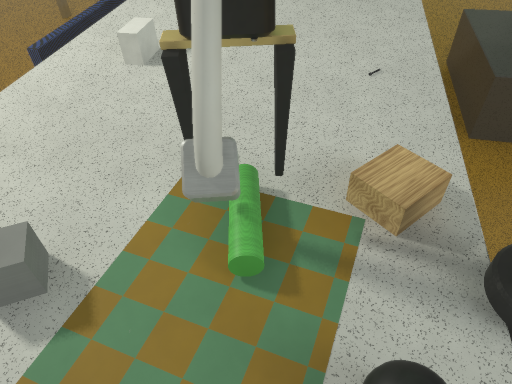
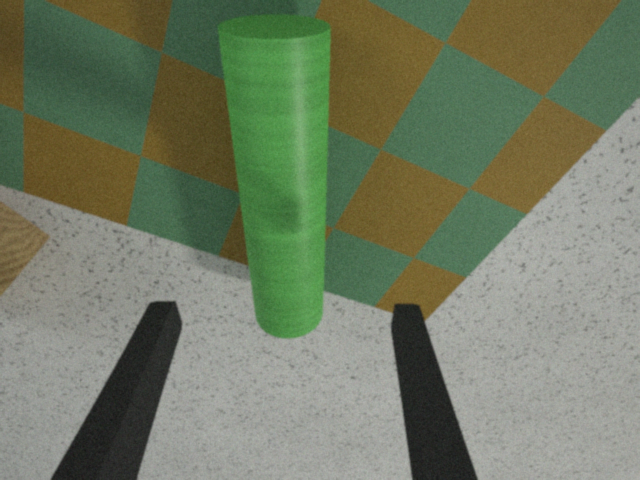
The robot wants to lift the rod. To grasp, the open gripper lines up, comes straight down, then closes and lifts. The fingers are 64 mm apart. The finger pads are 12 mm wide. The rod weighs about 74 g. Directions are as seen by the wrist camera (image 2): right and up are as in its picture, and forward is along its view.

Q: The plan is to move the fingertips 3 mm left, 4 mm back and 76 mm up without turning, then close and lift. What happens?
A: It's held firmly, and lifts cleanly.
